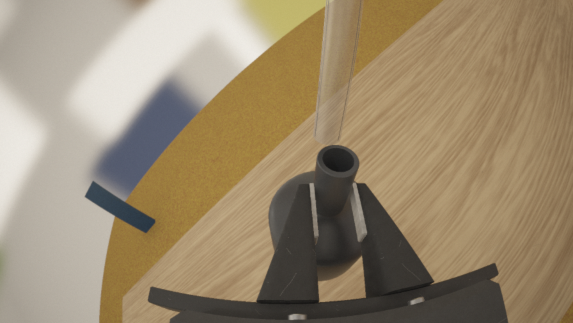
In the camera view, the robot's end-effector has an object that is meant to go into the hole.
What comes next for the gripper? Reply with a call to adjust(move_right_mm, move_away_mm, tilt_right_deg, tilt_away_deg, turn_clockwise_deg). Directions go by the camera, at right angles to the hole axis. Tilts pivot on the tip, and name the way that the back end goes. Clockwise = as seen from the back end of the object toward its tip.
adjust(6.2, -5.5, 0, -6, 0)
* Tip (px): [326, 136]
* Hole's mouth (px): [338, 159]
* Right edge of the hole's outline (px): [354, 162]
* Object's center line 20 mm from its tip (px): [334, 89]
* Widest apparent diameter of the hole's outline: 32 px
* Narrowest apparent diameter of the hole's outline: 24 px
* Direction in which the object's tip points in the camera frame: [-0.02, 0.73, 0.68]
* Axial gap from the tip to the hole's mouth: 5.6 mm
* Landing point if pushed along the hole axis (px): [325, 146]
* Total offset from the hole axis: 8.3 mm
